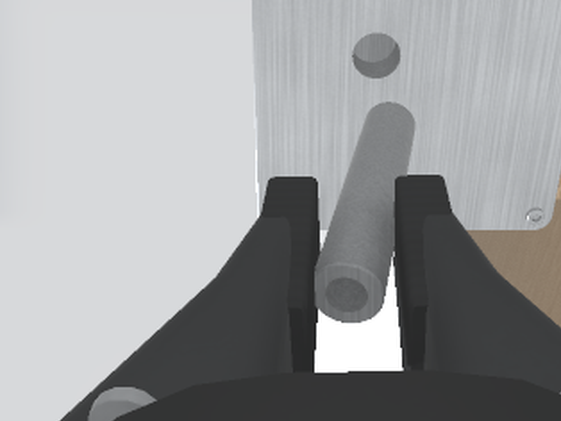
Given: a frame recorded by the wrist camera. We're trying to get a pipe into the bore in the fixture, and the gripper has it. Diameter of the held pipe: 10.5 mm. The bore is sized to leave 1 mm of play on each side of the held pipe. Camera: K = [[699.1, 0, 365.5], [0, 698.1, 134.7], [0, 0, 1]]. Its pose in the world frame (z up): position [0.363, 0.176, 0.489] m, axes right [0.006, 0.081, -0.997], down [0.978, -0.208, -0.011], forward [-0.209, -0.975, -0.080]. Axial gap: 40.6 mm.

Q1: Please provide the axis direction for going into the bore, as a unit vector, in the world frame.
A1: [-0.62, -0.79, 0.00]
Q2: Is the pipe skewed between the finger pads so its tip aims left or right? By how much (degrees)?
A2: right, 9.1°
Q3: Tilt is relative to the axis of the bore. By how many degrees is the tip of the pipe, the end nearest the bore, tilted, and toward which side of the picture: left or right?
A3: 11.6° to the right
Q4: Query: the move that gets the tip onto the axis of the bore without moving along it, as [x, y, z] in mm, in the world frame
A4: [-0.3, 0.3, -0.5]
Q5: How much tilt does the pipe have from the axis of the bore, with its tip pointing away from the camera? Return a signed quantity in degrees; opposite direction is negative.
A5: 2.7
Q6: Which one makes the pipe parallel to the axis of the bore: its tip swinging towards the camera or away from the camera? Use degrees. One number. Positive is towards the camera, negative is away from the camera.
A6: 2.7
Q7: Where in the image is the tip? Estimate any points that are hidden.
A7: (390, 125)
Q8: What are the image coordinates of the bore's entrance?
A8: (376, 56)
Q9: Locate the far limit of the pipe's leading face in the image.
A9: (395, 147)
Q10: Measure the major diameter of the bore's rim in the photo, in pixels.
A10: 48 px
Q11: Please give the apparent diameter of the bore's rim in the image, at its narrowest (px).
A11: 45 px
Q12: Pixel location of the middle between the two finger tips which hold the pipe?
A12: (356, 223)
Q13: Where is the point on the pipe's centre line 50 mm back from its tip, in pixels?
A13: (351, 275)
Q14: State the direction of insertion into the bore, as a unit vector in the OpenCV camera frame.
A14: [-0.07, -0.44, 0.89]
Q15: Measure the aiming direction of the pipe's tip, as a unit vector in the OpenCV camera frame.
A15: [0.14, -0.44, 0.89]
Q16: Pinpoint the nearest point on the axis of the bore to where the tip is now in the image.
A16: (392, 123)
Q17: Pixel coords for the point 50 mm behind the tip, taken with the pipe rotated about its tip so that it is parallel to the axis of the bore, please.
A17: (424, 277)
